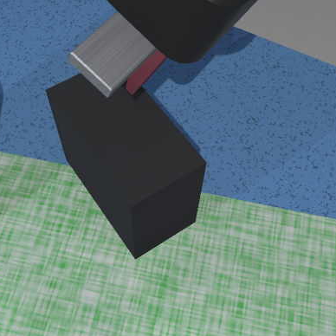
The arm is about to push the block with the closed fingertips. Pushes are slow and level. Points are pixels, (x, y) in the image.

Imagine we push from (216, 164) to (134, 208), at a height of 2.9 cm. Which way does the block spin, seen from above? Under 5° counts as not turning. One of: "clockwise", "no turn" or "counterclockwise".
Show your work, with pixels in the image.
In the image, it goes mostly left.
The center of mass is at (125, 160). Projected to the push's height, it's at (126, 167).
The push's line passes below the center of mass.
Pushing left, below the center of mass, turns it clockwise.
Answer: clockwise
